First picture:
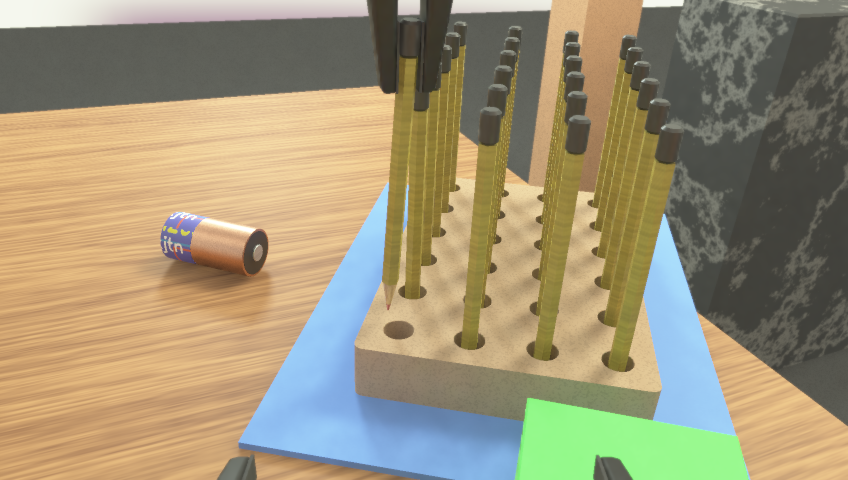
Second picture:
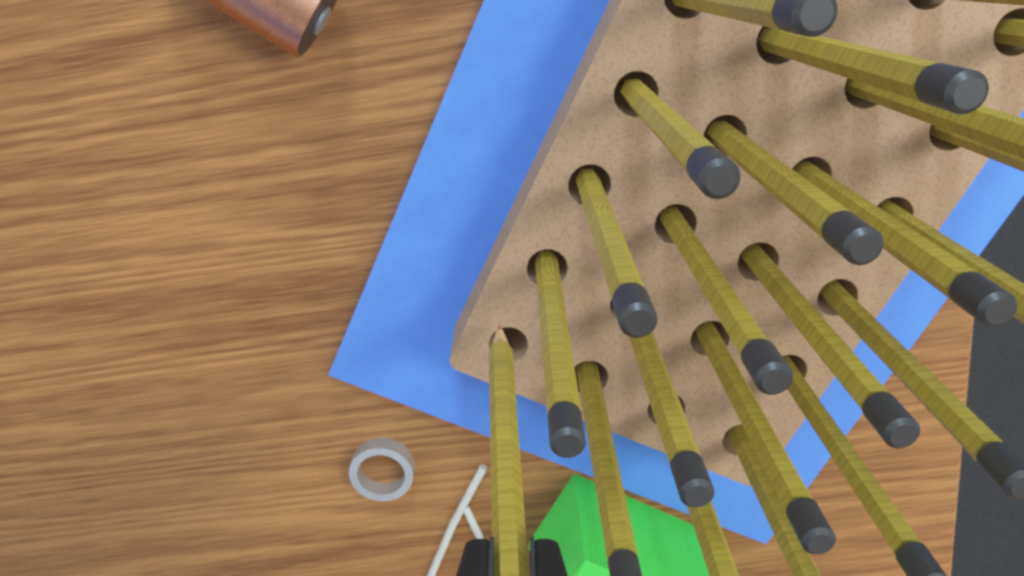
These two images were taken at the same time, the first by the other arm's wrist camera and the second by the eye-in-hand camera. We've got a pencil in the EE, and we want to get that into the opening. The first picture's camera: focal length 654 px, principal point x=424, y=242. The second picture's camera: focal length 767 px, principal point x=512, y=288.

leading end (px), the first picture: x=387, y=309
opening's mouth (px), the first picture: x=398, y=329
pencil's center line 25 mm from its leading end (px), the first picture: x=391, y=260
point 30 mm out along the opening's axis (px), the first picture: x=400, y=266
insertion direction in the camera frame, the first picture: [-0.04, 0.87, 0.49]
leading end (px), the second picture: x=499, y=326
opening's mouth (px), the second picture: x=508, y=345
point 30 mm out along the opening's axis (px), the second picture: x=507, y=392
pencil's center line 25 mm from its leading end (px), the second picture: x=501, y=368
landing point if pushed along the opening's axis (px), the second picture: x=499, y=320
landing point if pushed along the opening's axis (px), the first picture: x=387, y=318
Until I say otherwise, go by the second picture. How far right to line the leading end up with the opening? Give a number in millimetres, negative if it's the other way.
+3.0
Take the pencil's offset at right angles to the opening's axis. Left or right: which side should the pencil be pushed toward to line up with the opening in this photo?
right
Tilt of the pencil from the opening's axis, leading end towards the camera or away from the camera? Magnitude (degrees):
towards, 3 degrees
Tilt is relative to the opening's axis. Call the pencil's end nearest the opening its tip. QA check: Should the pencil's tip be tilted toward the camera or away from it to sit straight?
The tip should be tilted 3° away from the camera.
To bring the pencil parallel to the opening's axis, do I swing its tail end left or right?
left
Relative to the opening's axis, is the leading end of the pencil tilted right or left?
left
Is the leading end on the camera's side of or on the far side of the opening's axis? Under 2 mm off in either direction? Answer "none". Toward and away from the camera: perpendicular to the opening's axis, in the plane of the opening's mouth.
camera's side
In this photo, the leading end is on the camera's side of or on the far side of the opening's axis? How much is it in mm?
camera's side, 8.7 mm
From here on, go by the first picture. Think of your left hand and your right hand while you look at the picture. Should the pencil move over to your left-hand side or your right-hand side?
It should move over to the right-hand side.
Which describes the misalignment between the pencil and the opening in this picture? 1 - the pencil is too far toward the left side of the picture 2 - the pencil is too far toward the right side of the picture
1
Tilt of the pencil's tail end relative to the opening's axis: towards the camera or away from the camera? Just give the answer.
towards
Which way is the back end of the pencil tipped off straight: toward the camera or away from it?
The back end is tipped toward the camera.
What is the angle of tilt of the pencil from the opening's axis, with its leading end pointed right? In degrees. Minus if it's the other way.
-3
